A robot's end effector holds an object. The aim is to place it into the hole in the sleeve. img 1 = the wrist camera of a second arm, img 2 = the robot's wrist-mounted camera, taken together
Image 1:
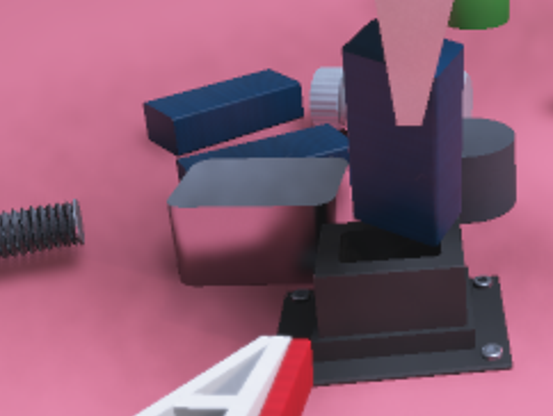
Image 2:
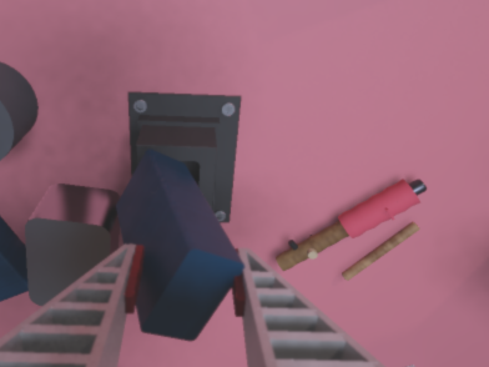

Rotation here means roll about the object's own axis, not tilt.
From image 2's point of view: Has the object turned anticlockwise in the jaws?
no
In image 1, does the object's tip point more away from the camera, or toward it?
away
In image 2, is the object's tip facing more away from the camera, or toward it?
away
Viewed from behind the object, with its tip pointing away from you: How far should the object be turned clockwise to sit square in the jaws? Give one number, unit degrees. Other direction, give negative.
-29
